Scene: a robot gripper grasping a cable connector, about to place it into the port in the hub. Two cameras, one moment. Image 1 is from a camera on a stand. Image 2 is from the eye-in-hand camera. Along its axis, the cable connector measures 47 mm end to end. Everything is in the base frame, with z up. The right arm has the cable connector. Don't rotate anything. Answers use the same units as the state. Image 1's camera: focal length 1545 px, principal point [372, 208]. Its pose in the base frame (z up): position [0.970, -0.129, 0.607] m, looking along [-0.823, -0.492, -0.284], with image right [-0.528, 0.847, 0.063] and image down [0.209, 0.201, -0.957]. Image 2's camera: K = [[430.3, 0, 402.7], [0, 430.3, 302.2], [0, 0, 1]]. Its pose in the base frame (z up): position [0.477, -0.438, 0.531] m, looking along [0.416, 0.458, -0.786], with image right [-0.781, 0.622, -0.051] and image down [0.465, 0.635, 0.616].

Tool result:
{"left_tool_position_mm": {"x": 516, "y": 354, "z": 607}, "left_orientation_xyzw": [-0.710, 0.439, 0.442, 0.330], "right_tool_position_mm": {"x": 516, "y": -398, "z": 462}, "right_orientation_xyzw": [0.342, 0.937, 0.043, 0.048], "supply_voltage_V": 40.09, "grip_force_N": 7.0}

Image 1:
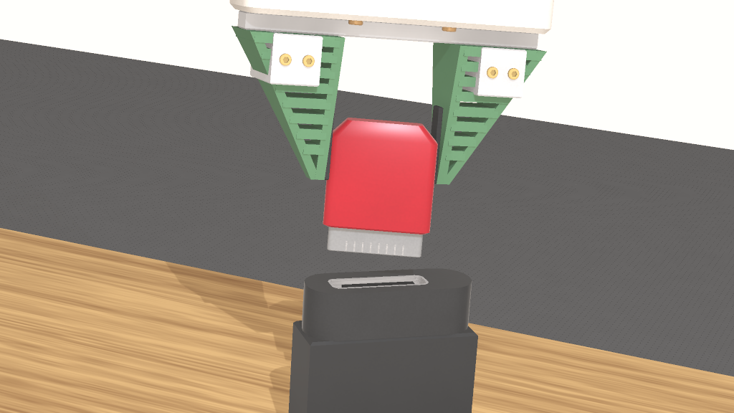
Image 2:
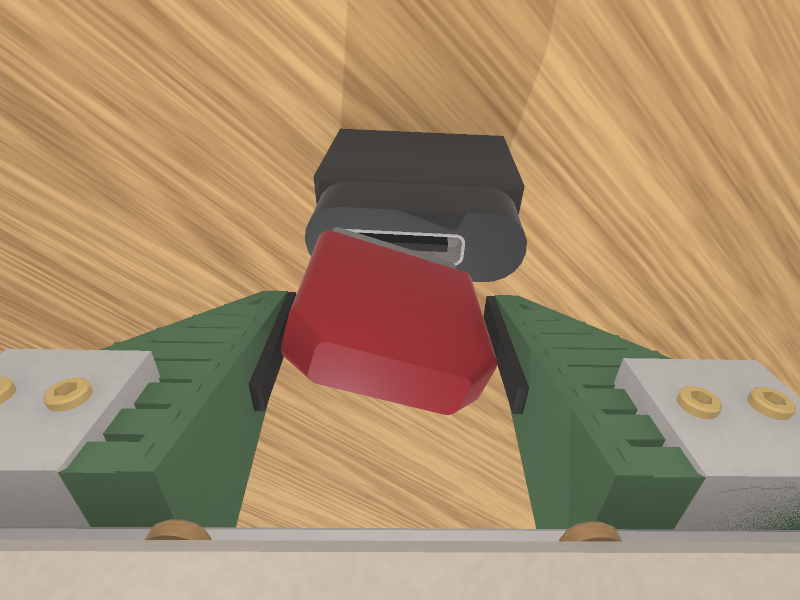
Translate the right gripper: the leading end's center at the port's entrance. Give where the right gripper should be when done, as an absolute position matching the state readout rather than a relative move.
{"x": 517, "y": -395, "z": 452}
